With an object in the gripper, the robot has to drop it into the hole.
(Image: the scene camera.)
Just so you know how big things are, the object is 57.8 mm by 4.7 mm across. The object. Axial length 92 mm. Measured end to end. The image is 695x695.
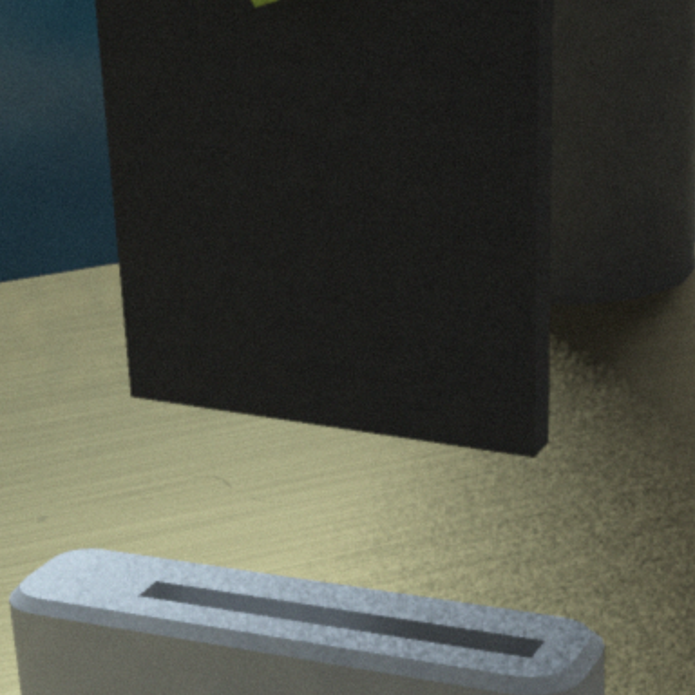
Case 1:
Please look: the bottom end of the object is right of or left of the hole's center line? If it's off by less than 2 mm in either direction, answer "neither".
neither
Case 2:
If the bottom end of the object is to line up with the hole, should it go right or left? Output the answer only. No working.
left
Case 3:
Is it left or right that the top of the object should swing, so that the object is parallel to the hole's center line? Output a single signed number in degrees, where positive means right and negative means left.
-1
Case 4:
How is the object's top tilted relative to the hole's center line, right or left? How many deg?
right, 1°
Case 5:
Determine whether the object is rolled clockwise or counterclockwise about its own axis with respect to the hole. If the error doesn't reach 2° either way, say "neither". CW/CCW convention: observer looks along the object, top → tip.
neither
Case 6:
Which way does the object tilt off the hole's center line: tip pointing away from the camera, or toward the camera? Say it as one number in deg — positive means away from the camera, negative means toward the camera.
3
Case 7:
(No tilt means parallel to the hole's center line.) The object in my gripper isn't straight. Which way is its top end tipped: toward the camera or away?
Toward the camera.
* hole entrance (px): (332, 617)
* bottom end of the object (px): (329, 420)
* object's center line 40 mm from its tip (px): (317, 113)
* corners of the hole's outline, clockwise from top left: (137, 596), (156, 581), (545, 640), (531, 658)
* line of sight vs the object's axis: 67°
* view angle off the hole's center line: 65°
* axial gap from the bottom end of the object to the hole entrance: 29 mm
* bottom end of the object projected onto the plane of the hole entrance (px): (340, 621)
